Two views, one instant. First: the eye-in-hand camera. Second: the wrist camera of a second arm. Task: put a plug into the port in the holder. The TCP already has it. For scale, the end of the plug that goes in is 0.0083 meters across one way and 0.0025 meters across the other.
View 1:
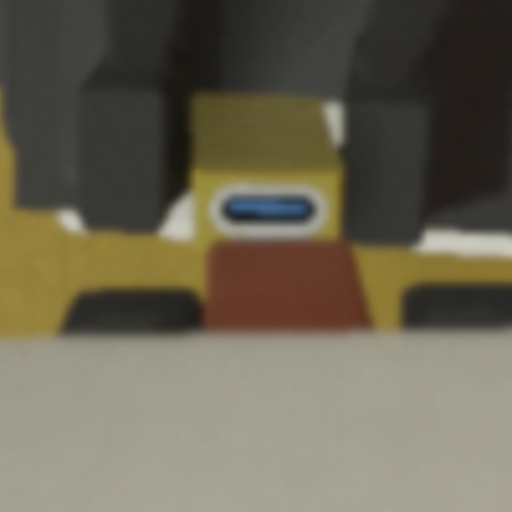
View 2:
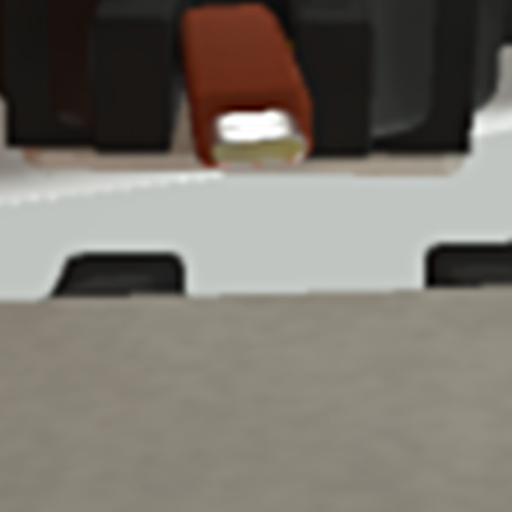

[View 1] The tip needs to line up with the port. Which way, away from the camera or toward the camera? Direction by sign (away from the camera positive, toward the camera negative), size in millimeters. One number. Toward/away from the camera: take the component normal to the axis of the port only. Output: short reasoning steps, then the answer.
View 1: tip at (274, 251), port at (268, 210)
View 2: tip at (258, 150), port at (281, 347)
Let g be the gap along the axis, d the offset away from view 1's camera, and s the offset to the right in view 1
s ≈ 0.0 mm
In view 1 it looks 3.1 mm out along the axis: 0.31 g + 0.95 d = 3.1
In view 2 it looks 17.0 mm out along the axis: 0.4 g - 0.86 d + 0.32 s = 17.0
Solving: g = 29.1 mm, d = -6.2 mm
Answer: 6.2
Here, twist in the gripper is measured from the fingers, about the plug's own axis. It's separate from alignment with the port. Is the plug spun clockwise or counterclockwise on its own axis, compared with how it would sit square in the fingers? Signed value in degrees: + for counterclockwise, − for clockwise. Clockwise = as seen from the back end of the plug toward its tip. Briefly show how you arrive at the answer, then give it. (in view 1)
Across its tip, its midline runs from (219, 250) to (329, 251)
Square in the fingers, that would run from (219, 253) to (329, 248)
So it's rolled about 4° clockwise
Answer: -4
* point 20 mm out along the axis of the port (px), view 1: (280, 286)
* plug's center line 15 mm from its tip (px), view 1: (284, 322)
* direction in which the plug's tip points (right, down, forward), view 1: [-0.06, -0.32, 0.94]
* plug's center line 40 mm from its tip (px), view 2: (229, 45)
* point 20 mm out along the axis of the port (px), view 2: (258, 253)
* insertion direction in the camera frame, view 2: [0.12, 0.33, -0.94]
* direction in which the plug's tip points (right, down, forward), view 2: [0.12, 0.33, -0.94]
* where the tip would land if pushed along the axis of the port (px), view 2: (292, 266)
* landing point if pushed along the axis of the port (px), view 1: (258, 144)
